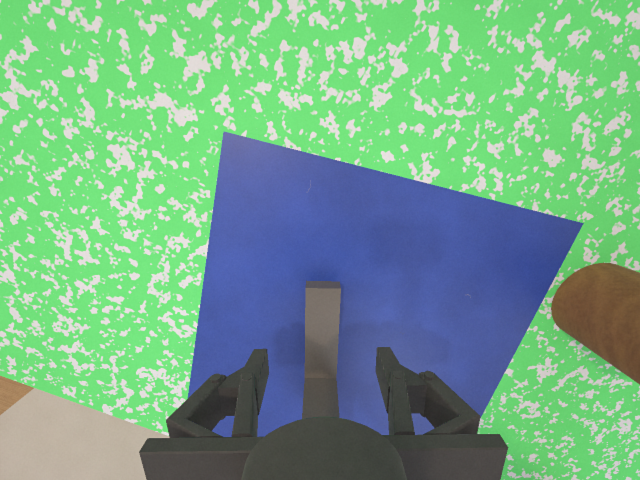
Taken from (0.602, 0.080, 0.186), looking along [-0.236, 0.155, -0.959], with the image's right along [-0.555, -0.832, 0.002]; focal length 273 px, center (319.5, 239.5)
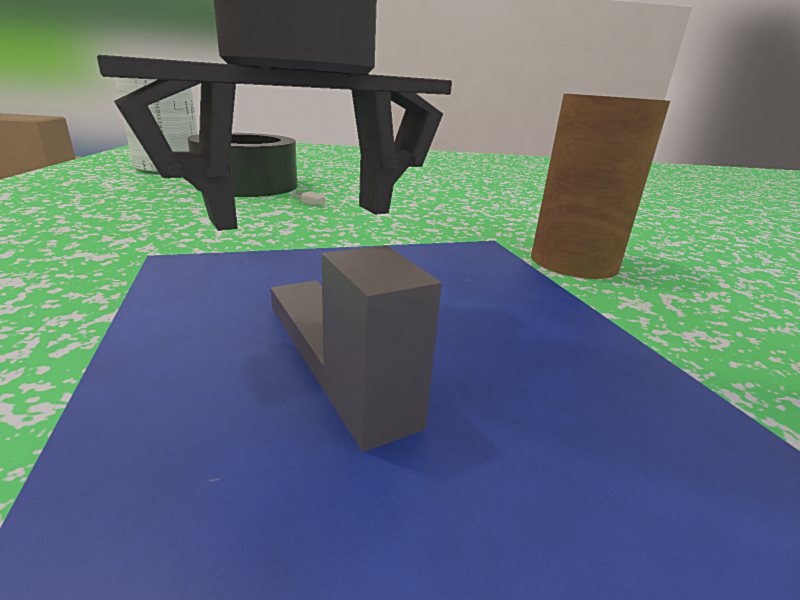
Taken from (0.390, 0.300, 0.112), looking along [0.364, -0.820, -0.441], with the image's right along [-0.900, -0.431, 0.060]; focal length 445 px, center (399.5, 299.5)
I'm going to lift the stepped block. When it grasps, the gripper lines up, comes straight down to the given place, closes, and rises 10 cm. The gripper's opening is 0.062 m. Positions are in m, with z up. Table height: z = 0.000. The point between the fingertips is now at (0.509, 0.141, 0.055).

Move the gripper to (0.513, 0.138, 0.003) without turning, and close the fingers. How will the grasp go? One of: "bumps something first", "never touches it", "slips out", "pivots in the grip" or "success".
success
